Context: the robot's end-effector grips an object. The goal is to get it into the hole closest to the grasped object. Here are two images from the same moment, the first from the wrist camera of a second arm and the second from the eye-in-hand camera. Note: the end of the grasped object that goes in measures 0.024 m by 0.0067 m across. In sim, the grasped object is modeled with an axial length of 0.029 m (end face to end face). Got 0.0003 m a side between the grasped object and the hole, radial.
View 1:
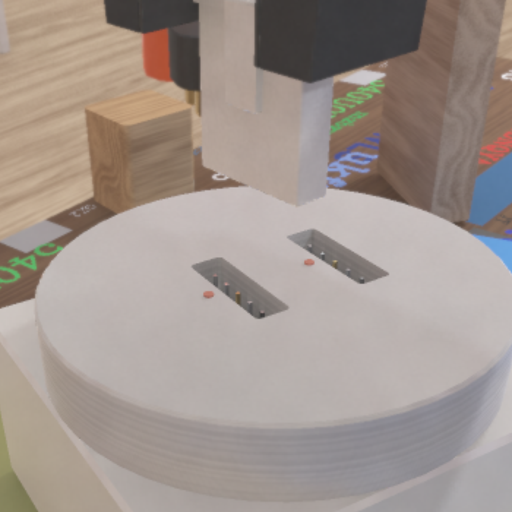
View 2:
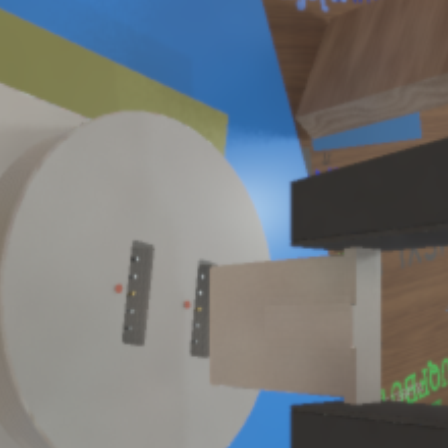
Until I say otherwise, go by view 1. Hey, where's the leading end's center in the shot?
(261,180)

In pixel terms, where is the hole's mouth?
(237,286)

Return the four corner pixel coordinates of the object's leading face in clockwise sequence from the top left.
(200,166), (230,156), (327,196), (296,208)

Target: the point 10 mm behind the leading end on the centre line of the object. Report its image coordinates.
(262,121)

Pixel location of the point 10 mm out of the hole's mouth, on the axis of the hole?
(237,238)

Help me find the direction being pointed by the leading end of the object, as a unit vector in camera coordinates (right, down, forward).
[0.06, 0.81, 0.58]

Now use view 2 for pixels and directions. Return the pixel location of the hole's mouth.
(138,293)

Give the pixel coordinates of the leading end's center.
(220,325)

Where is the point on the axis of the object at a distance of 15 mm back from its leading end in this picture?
(289,325)

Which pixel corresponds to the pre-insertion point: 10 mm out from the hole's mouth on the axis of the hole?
(171,291)

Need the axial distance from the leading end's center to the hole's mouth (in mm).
24.0

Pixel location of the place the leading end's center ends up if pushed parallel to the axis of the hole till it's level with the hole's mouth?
(133,326)

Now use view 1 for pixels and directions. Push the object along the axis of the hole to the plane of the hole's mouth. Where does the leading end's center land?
(259,304)

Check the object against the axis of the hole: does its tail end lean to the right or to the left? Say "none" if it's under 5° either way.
none

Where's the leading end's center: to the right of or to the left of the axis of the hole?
Right

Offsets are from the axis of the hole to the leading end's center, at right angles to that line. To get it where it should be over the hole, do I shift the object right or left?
left

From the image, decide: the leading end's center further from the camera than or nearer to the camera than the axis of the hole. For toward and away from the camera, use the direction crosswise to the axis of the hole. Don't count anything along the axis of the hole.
Nearer

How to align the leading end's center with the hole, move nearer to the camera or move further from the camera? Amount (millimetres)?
6.9 mm further

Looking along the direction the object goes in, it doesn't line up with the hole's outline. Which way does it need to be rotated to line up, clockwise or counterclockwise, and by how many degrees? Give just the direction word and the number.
clockwise 8

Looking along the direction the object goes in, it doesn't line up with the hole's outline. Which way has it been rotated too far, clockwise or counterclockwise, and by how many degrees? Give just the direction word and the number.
counterclockwise 8
